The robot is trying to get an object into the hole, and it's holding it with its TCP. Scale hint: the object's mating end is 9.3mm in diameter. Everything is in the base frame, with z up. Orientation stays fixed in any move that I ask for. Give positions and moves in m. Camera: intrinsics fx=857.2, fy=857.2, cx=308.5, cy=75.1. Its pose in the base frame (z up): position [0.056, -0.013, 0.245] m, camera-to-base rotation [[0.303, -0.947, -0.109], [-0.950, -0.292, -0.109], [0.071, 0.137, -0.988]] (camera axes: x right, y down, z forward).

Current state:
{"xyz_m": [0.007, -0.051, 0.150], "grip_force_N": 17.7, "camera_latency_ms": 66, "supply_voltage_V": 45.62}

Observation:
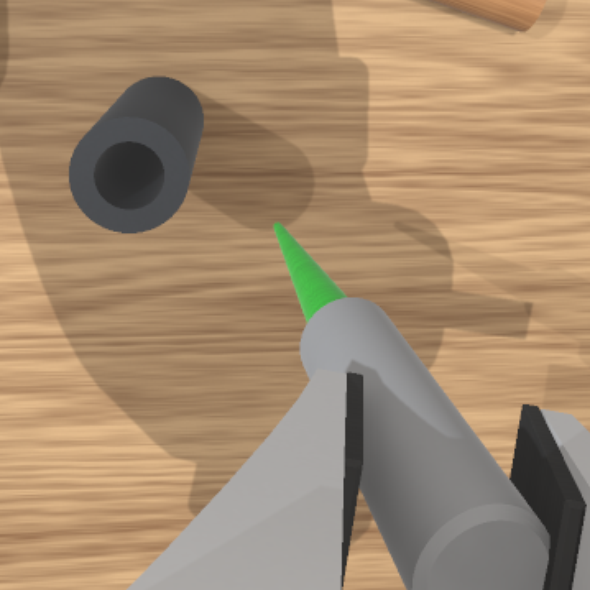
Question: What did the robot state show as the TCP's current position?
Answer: [0.007, -0.051, 0.150]
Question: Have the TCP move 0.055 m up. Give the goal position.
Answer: [0.007, -0.051, 0.205]
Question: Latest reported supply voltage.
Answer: 45.62 V
